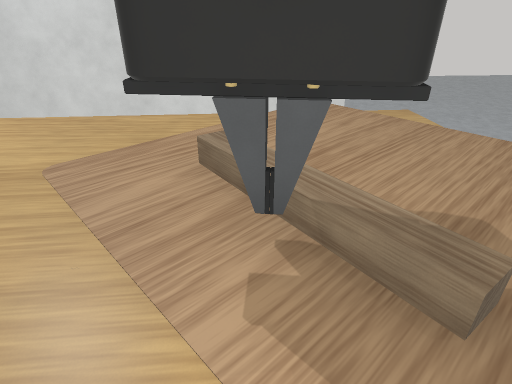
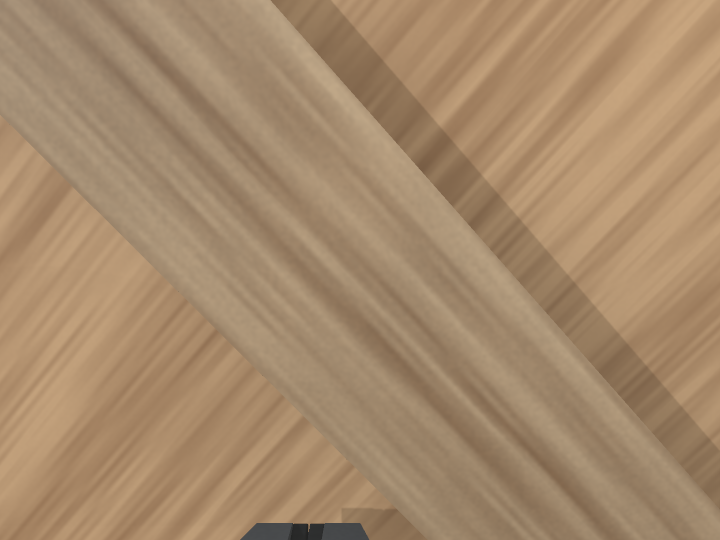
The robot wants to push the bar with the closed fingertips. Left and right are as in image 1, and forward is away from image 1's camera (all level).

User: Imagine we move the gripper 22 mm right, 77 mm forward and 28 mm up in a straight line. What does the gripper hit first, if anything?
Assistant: The bar
